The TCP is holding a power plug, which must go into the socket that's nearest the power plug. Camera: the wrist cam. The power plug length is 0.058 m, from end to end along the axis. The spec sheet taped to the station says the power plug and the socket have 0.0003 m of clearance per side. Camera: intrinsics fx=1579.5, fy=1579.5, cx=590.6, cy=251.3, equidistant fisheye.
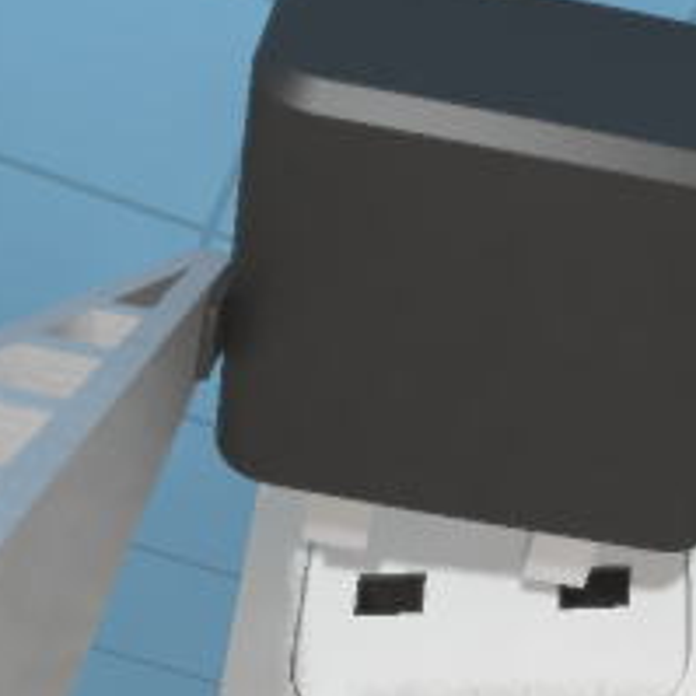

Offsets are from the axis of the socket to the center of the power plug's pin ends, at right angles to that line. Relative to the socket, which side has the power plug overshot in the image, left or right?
Left

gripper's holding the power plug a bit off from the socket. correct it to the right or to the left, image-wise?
to the right

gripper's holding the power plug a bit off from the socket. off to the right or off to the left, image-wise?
to the left

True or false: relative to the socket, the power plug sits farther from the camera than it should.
False

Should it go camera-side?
No.

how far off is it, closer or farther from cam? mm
closer, 1.3 mm

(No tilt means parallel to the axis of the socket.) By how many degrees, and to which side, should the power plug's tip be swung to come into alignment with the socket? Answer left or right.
21 degrees, right

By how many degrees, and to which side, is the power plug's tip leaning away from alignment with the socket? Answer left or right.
21 degrees, left
